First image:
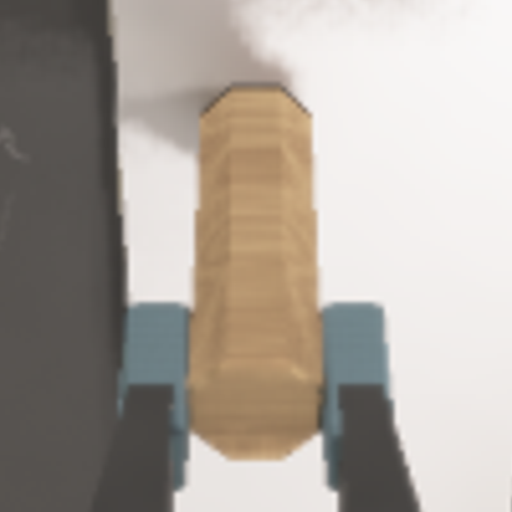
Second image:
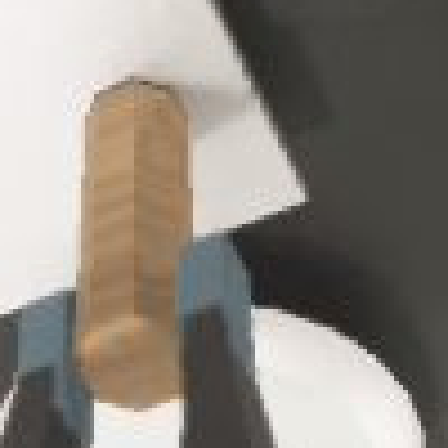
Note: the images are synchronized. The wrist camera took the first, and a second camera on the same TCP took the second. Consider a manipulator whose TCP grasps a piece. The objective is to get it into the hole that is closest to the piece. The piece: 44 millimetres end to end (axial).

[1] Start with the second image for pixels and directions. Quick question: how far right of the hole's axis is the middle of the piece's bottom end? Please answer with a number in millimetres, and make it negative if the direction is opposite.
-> 0
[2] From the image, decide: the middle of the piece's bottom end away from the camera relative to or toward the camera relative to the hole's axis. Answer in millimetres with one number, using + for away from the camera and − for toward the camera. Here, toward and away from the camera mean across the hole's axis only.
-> 0
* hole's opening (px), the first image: (256, 133)
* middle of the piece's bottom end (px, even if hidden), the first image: (255, 134)
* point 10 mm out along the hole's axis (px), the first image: (256, 187)
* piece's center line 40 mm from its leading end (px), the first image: (255, 381)
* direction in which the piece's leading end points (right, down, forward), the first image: [0.00, -0.63, 0.78]
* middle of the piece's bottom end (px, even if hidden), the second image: (136, 124)
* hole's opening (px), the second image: (136, 123)
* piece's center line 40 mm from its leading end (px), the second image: (136, 340)
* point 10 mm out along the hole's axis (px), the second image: (135, 170)
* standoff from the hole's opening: 0 mm
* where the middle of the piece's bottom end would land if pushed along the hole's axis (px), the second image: (136, 123)
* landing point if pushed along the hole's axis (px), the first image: (255, 133)
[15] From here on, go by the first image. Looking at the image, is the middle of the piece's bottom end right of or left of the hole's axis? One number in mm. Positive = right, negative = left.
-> 0
